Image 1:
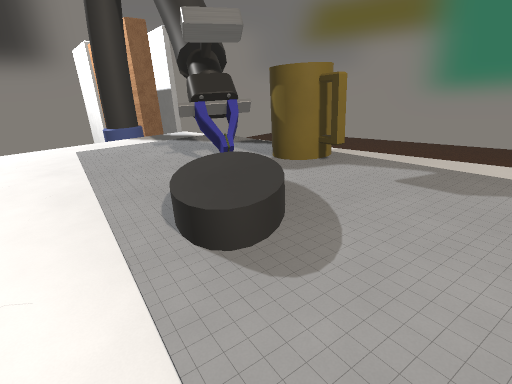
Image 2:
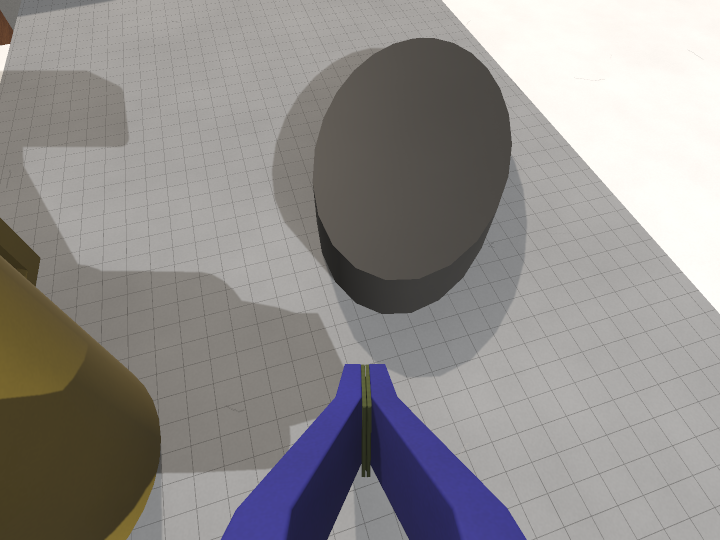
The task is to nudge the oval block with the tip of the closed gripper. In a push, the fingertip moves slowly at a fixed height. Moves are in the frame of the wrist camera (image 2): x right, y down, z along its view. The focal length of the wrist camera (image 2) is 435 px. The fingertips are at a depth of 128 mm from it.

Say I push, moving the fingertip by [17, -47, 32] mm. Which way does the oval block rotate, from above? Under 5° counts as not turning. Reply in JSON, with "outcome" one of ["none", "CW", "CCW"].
{"outcome": "none"}

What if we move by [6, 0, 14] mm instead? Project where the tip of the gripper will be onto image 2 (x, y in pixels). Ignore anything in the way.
[382, 384]

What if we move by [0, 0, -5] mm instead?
[364, 401]

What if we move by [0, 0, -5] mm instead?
[364, 401]
